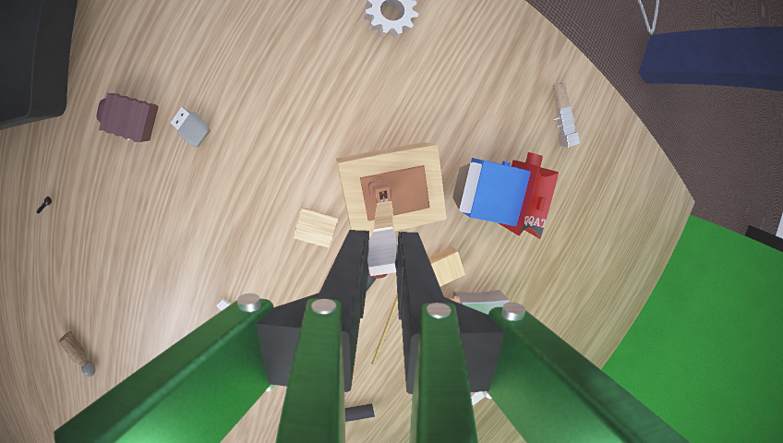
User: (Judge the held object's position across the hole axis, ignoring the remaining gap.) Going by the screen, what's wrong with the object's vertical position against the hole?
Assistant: It's low
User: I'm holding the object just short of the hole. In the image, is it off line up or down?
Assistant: down
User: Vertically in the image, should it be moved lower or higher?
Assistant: Higher
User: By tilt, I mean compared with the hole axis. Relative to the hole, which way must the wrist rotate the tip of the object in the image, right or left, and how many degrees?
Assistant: Left, 11 degrees
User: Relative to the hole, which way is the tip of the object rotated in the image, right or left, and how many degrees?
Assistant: Right, 11 degrees
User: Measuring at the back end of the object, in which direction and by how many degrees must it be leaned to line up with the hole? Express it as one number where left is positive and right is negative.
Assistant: -11°
